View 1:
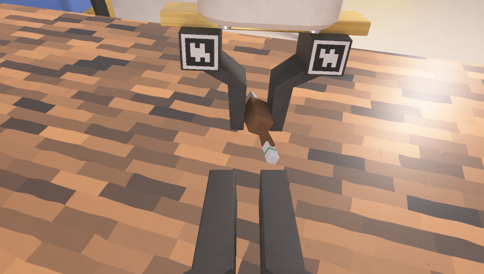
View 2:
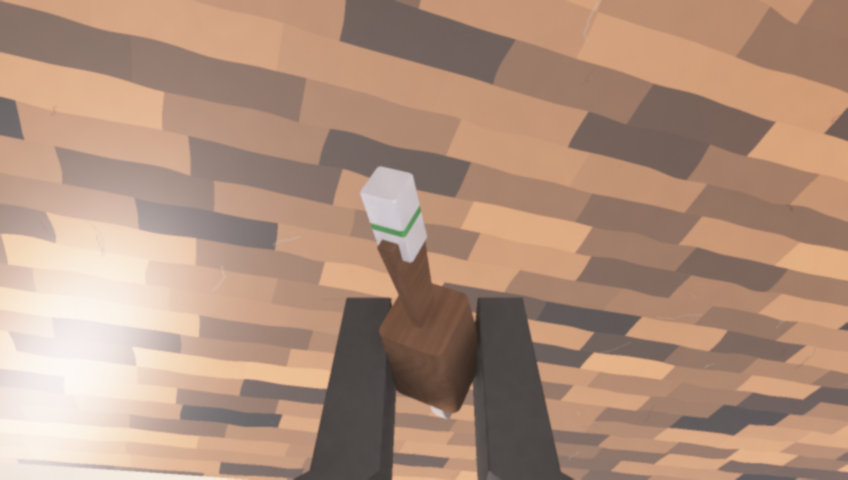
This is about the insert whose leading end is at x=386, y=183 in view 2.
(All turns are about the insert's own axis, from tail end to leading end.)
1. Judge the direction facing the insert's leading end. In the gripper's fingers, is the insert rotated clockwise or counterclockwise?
clockwise
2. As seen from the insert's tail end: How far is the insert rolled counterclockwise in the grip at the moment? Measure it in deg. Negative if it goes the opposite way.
25
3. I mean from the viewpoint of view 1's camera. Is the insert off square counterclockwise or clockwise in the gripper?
clockwise
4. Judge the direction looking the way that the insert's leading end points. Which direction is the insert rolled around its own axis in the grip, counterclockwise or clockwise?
counterclockwise
